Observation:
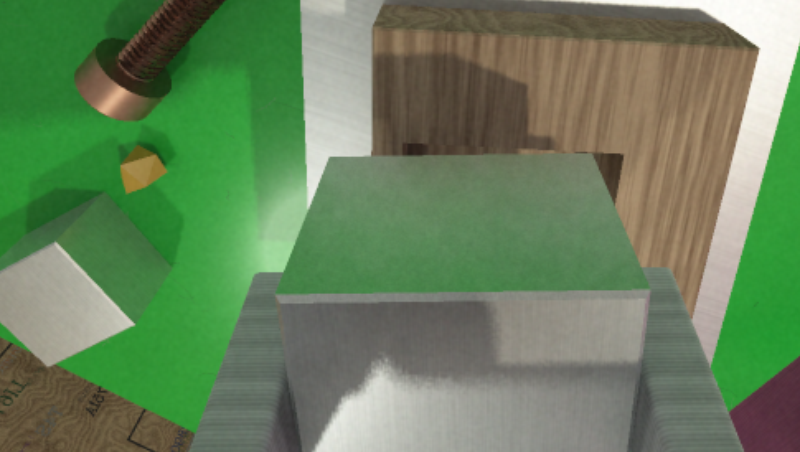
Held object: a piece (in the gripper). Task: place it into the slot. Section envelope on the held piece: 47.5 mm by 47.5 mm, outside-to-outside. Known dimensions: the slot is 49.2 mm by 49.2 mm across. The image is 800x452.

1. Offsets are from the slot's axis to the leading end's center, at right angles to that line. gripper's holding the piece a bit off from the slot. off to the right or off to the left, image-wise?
to the left

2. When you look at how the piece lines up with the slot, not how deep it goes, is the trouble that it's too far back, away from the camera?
No

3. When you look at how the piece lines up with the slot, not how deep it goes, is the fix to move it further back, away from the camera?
Yes

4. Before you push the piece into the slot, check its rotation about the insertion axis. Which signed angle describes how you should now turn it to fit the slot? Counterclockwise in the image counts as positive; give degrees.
-4.1°
